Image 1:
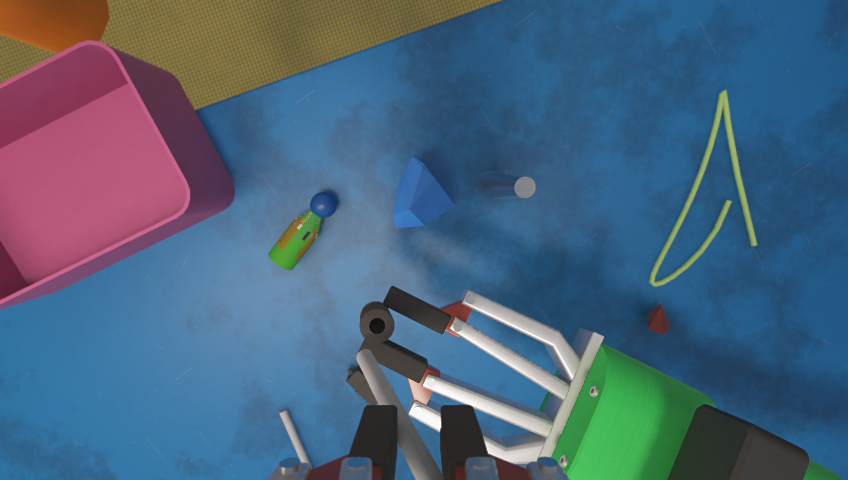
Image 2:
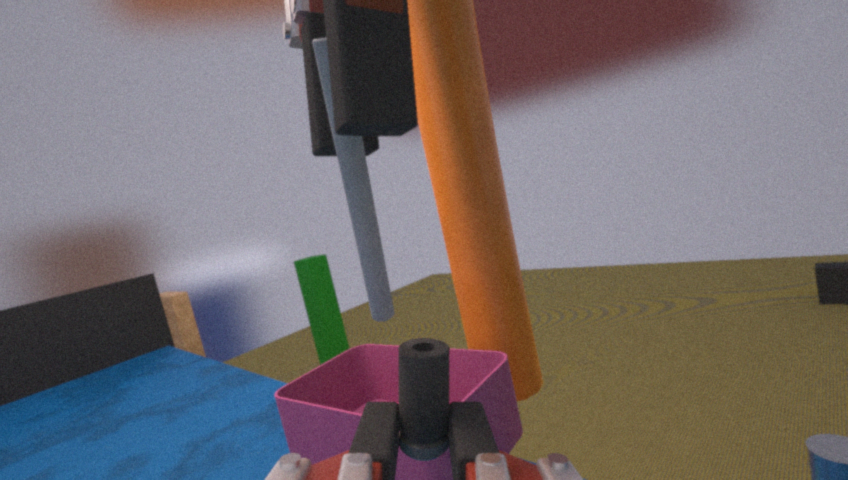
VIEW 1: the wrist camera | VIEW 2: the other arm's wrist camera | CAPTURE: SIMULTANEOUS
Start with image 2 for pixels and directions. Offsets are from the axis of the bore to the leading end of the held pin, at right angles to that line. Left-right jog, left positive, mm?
-12.4 mm
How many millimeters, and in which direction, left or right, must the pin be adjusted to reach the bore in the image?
12.4 mm, right
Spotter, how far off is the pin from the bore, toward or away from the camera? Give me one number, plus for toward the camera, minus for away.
-0.9 mm
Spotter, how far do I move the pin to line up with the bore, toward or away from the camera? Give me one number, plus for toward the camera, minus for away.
+0.9 mm
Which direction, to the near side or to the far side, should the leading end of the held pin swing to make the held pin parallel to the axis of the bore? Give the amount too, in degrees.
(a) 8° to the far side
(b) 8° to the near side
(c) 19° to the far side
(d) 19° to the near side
d
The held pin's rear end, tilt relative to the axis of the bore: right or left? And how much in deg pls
8° left
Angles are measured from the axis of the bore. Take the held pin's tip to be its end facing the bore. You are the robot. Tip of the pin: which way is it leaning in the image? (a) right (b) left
a
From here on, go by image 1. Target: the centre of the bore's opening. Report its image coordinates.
(377, 326)
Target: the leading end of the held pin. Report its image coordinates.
(364, 356)
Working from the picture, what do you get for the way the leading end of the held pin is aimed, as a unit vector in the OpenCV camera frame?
[-0.38, -0.22, 0.90]
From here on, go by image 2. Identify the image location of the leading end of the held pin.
(383, 315)
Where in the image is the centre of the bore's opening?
(424, 346)
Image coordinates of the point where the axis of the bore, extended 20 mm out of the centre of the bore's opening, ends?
(424, 283)
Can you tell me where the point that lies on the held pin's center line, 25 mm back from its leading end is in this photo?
(368, 243)
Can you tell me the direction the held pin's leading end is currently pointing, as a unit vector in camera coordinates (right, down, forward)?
[0.12, 0.88, 0.46]
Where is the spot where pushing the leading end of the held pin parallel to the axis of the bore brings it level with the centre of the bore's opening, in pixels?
(383, 346)
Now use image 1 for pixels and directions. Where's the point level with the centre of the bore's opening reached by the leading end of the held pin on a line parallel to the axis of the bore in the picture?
(364, 350)
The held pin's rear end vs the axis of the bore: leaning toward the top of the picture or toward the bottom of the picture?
Down
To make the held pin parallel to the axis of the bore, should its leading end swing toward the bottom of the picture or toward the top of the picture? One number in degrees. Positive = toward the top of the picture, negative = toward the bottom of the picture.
-15
